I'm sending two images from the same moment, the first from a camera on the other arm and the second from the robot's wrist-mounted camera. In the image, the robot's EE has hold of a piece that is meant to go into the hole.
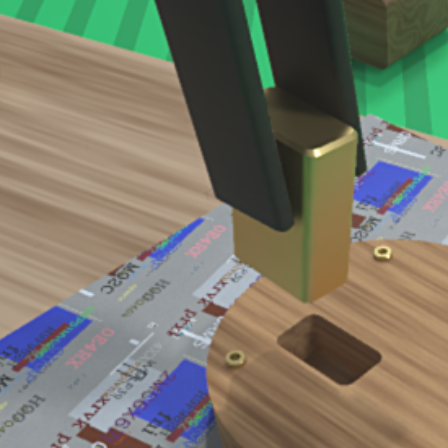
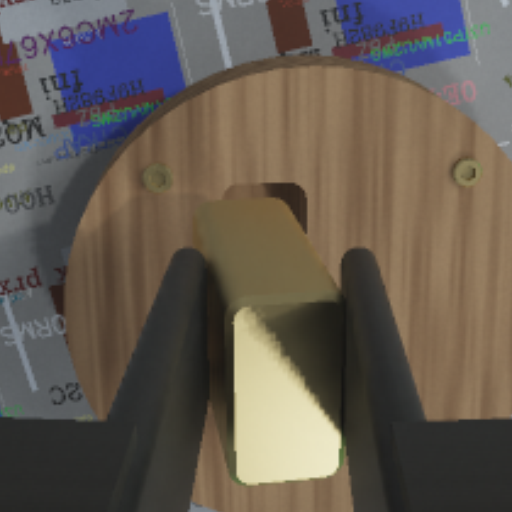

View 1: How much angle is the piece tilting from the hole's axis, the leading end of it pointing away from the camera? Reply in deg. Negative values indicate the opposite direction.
-2
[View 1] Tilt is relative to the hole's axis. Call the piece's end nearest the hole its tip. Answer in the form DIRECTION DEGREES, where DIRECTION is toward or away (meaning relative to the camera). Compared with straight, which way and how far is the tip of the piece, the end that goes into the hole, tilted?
toward 2
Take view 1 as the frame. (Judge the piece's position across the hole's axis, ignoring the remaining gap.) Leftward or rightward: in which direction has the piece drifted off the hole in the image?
Leftward
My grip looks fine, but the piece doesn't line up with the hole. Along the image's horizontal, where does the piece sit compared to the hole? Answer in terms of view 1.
To the left of it.
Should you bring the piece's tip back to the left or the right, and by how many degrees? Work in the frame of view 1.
The right, 7°
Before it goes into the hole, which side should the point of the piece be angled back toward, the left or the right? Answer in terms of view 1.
It should be angled back toward the right.
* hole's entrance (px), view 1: (328, 348)
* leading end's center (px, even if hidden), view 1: (290, 268)
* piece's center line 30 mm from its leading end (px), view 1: (291, 155)
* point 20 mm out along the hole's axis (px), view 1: (322, 290)
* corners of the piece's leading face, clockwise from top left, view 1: (234, 256), (274, 235), (347, 281), (307, 305)
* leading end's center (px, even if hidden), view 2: (241, 278)
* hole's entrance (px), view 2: (264, 254)
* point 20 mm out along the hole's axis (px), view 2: (271, 291)
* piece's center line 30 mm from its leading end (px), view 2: (275, 363)
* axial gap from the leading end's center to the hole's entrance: 27.3 mm
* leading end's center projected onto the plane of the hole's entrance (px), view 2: (236, 230)
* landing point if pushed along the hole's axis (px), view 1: (301, 350)
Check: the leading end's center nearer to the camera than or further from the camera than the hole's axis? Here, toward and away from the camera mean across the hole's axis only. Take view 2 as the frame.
nearer
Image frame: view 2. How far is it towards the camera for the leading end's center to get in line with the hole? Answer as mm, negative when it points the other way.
-5.5
